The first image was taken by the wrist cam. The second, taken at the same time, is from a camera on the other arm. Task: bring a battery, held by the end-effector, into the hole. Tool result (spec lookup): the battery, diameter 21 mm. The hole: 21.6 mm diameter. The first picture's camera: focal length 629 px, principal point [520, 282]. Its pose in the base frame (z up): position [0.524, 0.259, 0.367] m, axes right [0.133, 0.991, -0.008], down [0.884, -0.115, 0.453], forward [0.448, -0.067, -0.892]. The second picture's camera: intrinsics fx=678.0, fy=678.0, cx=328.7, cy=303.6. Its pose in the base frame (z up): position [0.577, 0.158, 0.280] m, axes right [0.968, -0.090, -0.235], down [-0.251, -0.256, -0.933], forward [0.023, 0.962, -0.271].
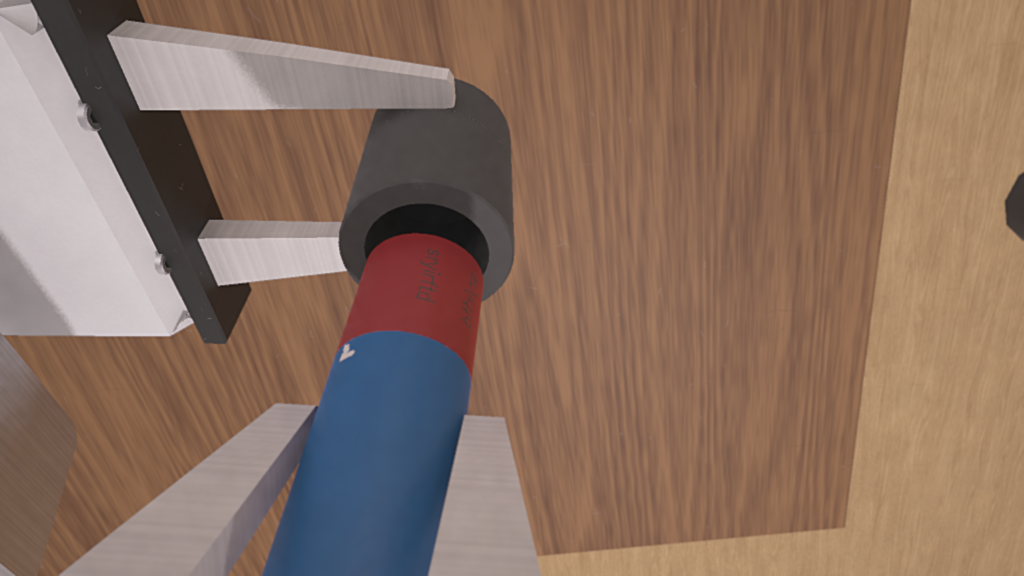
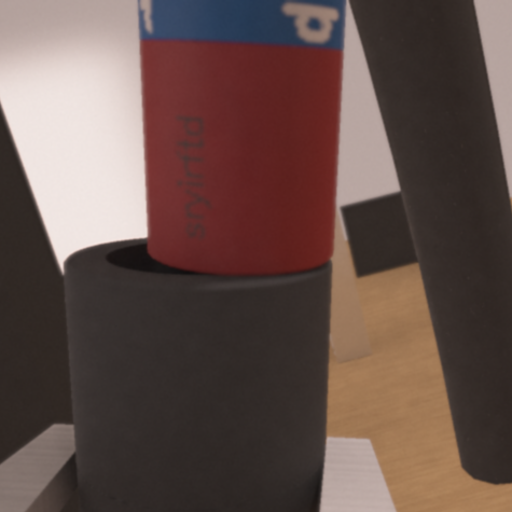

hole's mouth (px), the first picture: [427, 254]
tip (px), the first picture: [425, 278]
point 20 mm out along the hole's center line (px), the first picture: [416, 339]
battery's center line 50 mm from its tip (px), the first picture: [360, 561]
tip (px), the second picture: [242, 251]
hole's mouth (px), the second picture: [202, 255]
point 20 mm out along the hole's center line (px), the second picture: [199, 74]
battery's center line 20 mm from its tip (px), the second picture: [243, 67]
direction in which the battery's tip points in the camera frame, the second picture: [-0.05, 0.94, 0.32]
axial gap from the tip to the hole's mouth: 1 mm
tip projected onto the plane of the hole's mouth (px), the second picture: [242, 258]
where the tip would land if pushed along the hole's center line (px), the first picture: [425, 275]
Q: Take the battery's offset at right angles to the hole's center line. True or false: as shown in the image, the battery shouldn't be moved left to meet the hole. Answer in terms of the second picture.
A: False
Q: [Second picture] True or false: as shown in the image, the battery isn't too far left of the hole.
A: True
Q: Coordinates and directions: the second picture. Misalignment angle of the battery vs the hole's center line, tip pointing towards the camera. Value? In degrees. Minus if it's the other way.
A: -4
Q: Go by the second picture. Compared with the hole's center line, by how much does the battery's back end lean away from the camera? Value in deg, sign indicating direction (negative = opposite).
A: -4
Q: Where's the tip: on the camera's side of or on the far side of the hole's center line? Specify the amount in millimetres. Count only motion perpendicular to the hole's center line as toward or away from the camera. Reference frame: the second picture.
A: camera's side, 2 mm
